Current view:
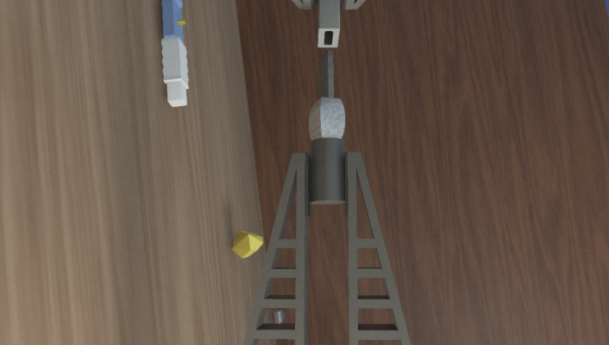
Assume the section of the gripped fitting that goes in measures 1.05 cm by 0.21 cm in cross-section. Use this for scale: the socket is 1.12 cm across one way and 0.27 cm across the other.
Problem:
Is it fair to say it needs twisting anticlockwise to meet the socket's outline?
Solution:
Yes

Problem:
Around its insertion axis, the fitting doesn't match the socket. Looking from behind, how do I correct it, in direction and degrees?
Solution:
Counter-clockwise by 17.0°

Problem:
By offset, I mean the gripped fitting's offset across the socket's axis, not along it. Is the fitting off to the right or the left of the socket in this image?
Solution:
The left

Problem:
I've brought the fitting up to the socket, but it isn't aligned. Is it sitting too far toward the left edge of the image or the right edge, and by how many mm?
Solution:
The left edge, 1.2 mm

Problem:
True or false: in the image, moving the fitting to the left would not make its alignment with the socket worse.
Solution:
False

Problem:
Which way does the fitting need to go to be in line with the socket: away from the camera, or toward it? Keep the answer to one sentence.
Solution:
It needs to go away from the camera.

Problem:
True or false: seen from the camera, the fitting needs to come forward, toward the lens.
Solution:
False

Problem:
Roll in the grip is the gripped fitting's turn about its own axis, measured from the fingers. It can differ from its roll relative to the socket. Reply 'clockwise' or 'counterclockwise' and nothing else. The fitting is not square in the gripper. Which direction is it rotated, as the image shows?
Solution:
clockwise
